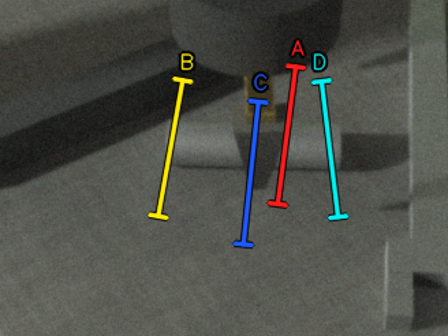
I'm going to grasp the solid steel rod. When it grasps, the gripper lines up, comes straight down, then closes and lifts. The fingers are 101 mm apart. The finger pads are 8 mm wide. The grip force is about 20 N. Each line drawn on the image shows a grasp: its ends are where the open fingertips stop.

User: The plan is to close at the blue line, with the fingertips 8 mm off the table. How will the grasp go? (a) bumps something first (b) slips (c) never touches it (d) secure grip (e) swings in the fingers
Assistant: d
